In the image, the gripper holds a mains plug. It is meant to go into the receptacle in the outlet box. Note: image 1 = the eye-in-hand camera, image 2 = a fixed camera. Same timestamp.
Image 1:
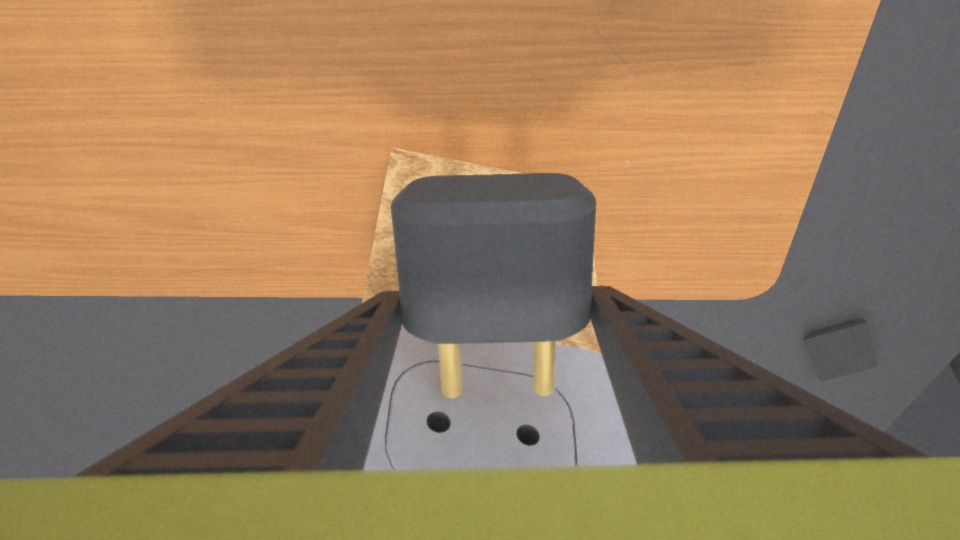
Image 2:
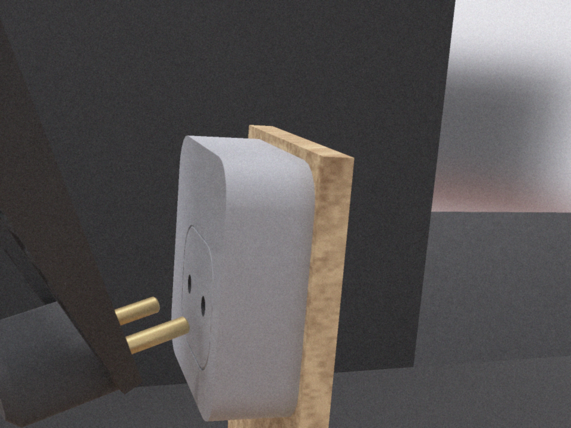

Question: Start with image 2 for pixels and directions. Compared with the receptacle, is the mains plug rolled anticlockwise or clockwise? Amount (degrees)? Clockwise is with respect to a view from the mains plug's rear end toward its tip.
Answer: 0°
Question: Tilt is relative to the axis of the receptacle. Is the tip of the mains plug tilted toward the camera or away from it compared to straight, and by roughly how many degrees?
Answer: Away from the camera, 10°
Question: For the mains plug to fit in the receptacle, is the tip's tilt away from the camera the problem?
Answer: Yes
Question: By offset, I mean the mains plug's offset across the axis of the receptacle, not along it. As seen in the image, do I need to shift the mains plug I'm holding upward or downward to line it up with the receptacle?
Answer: upward
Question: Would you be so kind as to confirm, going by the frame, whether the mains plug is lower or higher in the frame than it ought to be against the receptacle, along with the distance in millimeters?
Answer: Lower, 5 mm
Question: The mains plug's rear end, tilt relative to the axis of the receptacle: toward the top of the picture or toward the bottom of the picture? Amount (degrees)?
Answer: 18° down
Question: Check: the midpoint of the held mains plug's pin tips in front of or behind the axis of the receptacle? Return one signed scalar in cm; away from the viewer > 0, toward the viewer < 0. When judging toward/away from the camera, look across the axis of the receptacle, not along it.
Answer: 0.3
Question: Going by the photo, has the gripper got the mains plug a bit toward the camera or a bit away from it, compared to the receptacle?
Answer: A bit away from the camera, 3 mm.
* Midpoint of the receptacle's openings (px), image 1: [483, 428]
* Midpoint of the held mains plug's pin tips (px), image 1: [498, 391]
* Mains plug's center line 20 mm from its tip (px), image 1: [496, 312]
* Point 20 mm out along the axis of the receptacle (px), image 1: [507, 371]
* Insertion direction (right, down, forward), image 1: [-0.23, 0.69, 0.69]
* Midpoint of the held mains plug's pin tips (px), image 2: [171, 313]
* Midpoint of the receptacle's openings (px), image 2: [196, 294]
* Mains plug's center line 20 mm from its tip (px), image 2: [96, 340]
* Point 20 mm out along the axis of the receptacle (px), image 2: [116, 295]
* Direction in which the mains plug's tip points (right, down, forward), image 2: [0.85, -0.27, 0.46]
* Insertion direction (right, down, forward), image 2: [0.96, 0.02, 0.29]
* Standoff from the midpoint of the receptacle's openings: 0.6 cm
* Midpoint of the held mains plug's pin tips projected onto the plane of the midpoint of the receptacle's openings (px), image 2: [193, 313]
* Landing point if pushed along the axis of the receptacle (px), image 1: [491, 407]
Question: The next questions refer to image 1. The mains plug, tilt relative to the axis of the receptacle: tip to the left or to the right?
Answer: Right
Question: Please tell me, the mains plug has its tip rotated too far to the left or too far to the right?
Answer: Too far to the right.
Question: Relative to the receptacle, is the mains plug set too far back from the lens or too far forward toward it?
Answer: Too far back from the lens, 6 mm.
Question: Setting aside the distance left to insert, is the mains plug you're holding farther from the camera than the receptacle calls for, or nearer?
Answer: Farther
